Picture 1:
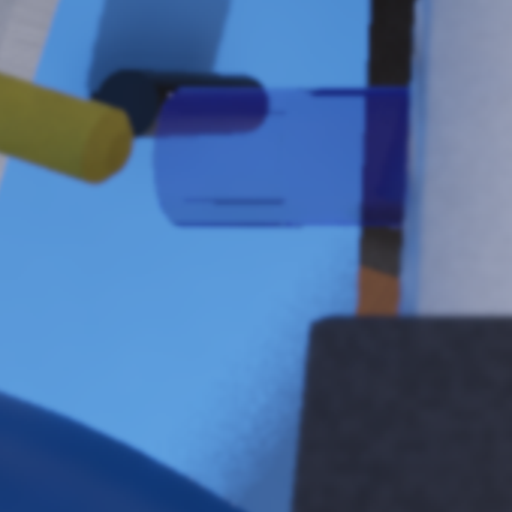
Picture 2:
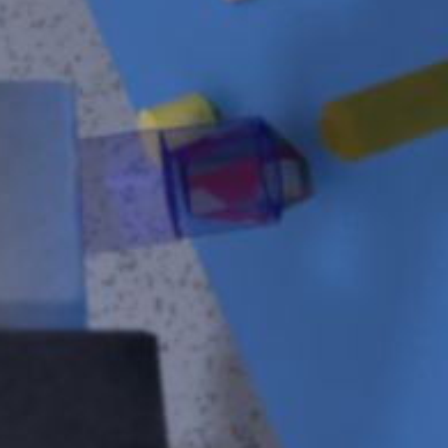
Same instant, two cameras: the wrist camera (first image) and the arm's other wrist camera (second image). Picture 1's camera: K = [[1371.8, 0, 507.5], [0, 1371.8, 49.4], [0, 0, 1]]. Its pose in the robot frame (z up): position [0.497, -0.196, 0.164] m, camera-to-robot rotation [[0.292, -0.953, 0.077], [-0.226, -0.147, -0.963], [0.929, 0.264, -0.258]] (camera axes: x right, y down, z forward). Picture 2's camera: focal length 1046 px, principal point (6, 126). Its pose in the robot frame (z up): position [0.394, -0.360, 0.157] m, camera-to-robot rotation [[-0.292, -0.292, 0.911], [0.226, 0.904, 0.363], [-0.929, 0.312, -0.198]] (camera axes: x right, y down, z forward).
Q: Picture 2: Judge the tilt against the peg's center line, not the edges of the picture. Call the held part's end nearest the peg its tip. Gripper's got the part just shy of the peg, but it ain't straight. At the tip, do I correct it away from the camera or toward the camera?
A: Away
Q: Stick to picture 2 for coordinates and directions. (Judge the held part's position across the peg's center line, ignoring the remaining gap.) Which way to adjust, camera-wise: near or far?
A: Near.
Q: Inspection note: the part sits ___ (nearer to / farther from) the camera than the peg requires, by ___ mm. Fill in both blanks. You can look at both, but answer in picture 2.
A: Farther from, 2.2 mm
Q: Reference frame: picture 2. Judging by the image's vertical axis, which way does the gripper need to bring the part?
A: Up
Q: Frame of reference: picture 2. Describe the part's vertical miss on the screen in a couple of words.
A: Too far down
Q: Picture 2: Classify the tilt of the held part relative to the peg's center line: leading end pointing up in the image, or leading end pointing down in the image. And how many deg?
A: 12° down
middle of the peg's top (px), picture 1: (120, 152)
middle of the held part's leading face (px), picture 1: (179, 157)
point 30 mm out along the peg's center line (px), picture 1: (422, 251)
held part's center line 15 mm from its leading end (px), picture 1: (344, 157)
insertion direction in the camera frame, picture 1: [-0.93, -0.26, 0.26]
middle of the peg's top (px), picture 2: (328, 136)
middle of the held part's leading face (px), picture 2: (269, 169)
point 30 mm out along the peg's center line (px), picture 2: (76, 227)
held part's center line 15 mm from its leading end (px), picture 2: (134, 189)
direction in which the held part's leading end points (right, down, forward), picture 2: [0.99, -0.15, -0.05]
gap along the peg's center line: 6.8 mm
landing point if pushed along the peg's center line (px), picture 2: (323, 150)
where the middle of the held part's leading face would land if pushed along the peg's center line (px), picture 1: (113, 135)
